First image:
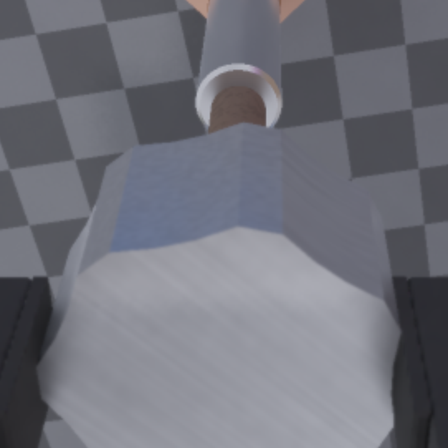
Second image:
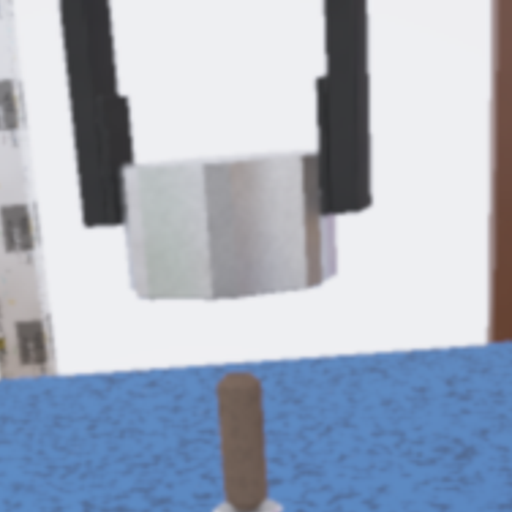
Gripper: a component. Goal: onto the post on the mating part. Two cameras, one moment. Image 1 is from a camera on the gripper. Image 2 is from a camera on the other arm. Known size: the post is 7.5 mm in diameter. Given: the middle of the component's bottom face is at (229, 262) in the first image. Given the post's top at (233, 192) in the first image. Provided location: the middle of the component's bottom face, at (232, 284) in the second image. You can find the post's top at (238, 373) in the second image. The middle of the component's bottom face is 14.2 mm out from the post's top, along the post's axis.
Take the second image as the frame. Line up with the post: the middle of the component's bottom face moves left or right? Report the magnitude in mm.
0.0 mm
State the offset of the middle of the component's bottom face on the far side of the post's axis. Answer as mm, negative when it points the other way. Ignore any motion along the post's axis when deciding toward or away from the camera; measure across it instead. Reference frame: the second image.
0.0
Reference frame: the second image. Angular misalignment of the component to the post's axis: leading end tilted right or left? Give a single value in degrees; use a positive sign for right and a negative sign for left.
0.0
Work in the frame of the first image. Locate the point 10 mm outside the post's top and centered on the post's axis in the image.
(230, 240)
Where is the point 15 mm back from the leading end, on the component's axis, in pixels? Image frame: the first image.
(224, 353)
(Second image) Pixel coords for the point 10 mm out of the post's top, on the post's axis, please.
(234, 311)
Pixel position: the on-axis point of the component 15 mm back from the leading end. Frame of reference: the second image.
(225, 185)
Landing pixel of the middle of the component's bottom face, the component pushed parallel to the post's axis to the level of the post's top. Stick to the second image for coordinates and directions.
(238, 373)
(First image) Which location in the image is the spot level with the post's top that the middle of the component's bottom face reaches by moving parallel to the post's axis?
(233, 192)
